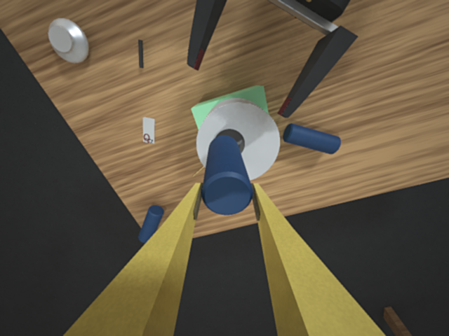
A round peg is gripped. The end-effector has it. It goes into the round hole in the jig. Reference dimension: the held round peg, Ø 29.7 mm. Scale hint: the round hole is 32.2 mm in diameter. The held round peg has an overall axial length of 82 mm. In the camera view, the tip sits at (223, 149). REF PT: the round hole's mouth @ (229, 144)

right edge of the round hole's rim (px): (244, 144)

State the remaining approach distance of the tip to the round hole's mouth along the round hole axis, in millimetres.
Hard to tell at this size: roughly 2 to 22 mm. A closer look would settle it.
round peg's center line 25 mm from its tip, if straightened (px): (223, 159)
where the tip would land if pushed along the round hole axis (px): (223, 145)
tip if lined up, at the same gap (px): (229, 148)

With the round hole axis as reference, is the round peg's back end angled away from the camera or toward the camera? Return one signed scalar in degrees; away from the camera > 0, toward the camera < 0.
-0.8

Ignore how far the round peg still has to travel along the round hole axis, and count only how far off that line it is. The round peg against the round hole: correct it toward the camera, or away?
toward the camera

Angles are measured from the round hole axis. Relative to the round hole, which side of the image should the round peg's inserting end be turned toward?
Right
